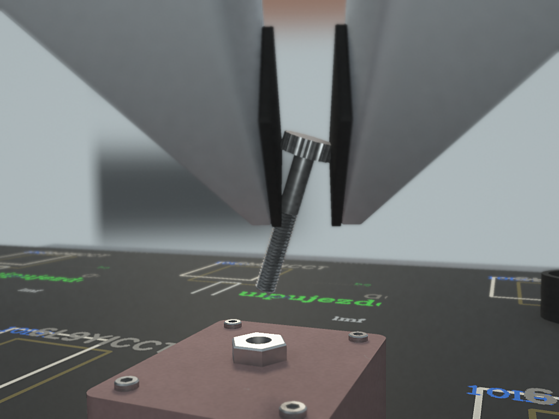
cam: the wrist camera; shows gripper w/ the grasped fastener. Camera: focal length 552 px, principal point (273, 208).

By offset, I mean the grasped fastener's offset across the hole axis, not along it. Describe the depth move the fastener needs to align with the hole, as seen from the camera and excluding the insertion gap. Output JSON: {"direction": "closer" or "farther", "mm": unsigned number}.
{"direction": "farther", "mm": 3.9}

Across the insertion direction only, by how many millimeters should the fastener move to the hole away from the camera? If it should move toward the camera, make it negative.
+3.9 mm

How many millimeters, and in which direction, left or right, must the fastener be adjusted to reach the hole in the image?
1.4 mm, left

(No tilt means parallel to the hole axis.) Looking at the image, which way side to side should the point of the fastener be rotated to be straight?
Right

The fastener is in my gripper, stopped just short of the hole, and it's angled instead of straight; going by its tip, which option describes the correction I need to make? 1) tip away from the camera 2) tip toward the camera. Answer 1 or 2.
2
